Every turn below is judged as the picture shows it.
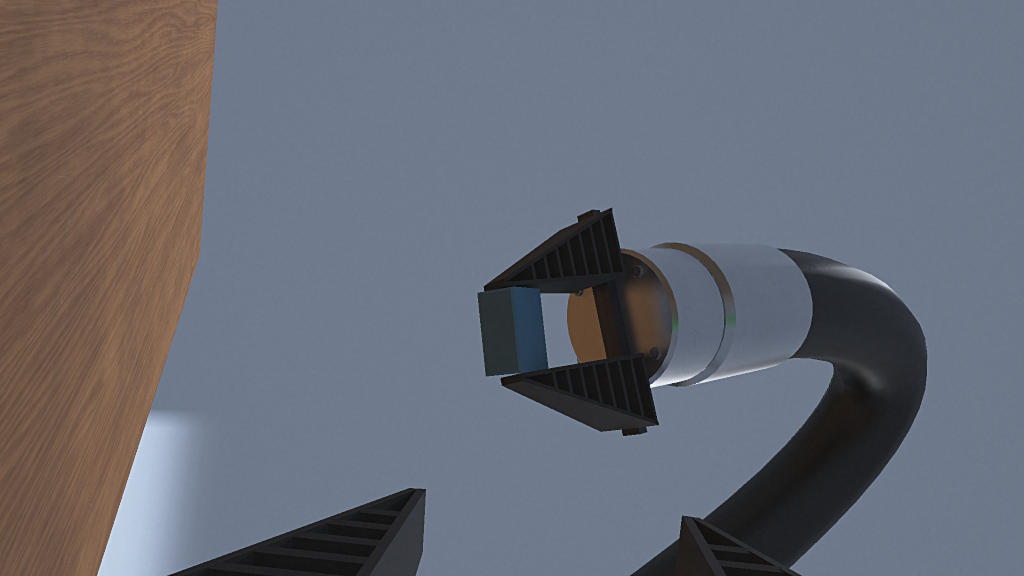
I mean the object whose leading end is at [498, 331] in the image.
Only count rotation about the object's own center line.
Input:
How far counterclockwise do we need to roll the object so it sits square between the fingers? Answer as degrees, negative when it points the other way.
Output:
5
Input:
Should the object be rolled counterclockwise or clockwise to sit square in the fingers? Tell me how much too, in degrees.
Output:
5° counterclockwise
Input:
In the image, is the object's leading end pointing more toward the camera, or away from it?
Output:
toward
